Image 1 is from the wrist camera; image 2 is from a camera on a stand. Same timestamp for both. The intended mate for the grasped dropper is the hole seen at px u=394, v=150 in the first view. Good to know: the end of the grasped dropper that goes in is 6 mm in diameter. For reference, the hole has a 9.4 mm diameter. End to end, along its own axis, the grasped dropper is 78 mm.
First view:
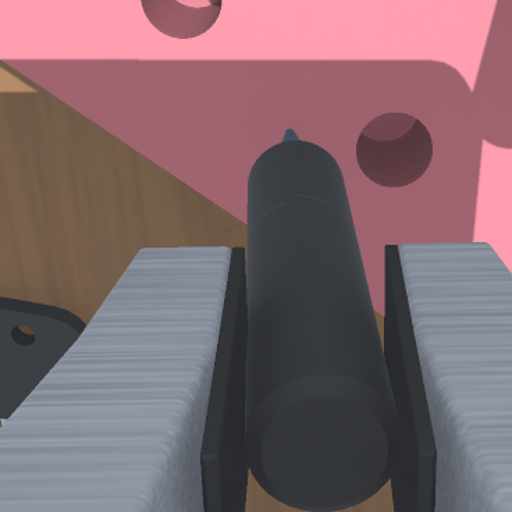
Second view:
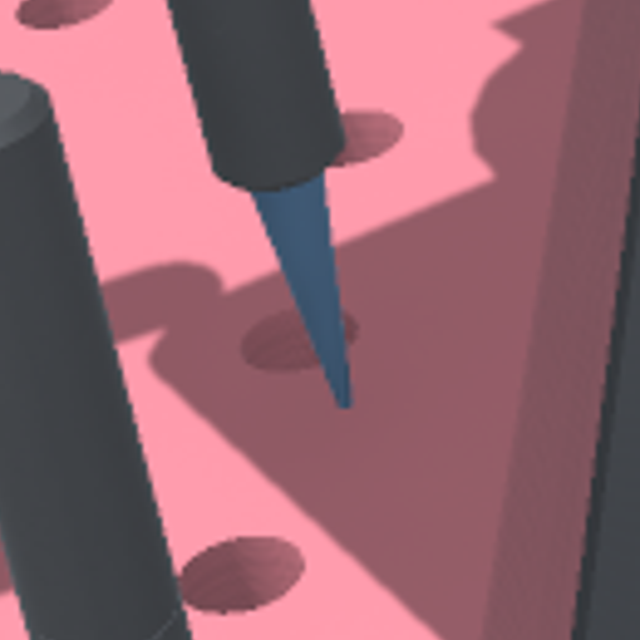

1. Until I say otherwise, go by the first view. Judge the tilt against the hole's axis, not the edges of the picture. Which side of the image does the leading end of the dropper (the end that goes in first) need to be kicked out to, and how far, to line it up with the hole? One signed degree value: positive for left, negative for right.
-2.3°
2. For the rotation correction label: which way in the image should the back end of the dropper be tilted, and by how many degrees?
Left, 2.3°
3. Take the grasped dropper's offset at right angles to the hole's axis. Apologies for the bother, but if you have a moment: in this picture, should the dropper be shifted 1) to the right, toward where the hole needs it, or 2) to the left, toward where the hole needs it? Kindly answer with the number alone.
1
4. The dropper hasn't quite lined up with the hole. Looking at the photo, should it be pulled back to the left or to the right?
It should be pulled back to the right.
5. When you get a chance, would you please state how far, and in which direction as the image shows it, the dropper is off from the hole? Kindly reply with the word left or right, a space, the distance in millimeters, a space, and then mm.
left 12.4 mm
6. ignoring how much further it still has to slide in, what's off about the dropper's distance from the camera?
it's too close
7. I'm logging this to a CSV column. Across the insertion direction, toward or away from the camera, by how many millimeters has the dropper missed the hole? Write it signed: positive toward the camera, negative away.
3.7
